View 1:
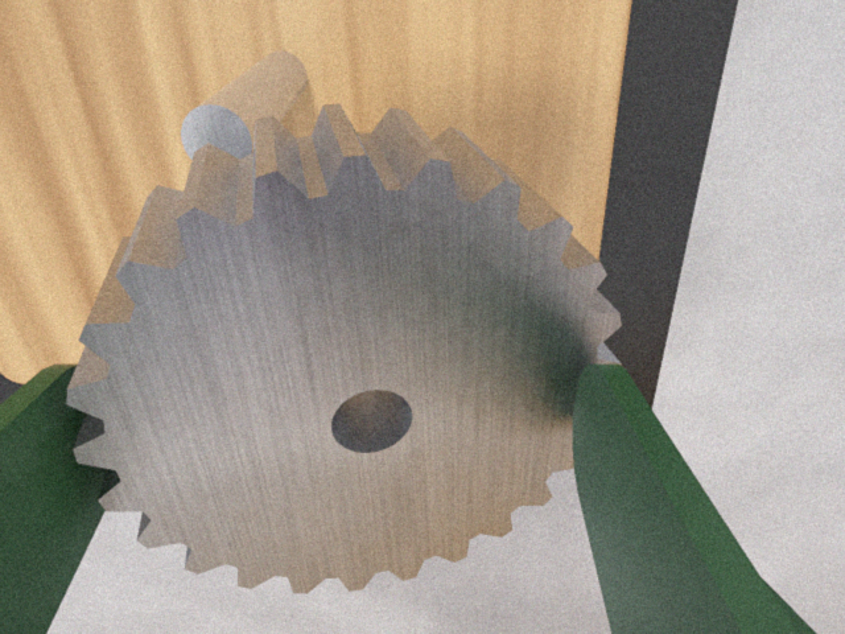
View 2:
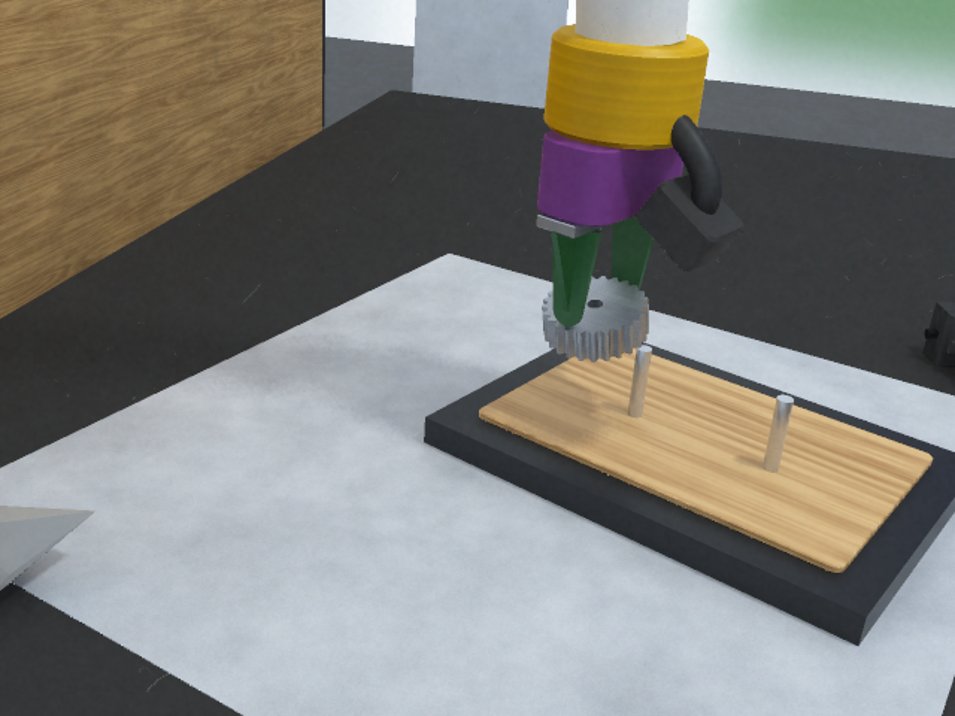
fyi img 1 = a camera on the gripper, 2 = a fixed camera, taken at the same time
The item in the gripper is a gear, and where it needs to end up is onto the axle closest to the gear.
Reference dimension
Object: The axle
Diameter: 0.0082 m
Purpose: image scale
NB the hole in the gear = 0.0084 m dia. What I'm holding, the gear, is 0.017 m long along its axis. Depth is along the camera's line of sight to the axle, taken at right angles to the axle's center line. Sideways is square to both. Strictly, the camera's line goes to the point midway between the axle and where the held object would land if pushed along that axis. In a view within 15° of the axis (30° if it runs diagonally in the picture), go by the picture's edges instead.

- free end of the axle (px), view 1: (216, 140)
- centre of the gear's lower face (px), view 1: (350, 330)
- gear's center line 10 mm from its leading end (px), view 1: (361, 378)
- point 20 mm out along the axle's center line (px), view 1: (151, 203)
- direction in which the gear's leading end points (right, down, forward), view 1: [-0.23, -0.52, 0.82]
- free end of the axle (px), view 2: (644, 348)
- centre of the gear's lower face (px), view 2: (595, 331)
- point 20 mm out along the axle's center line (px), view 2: (649, 313)
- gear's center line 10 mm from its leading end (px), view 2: (595, 315)
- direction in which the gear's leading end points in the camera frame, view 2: [0.09, 0.81, 0.58]
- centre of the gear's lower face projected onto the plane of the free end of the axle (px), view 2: (594, 343)
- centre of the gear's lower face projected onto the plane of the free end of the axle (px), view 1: (355, 302)

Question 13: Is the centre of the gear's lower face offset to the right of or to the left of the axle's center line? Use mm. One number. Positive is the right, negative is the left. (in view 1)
23.6

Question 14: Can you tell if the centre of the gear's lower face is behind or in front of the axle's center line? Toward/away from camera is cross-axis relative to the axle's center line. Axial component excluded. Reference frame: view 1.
behind

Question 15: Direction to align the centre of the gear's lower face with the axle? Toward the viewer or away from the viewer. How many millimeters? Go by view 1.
12.2 mm toward

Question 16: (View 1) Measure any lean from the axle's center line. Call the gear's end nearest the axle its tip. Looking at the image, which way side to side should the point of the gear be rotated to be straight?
Right

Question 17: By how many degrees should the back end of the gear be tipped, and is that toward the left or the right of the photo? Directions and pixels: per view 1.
12°, toward the left.

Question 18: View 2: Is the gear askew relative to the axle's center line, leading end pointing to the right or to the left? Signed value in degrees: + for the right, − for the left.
7

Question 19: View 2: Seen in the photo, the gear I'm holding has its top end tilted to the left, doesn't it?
Yes
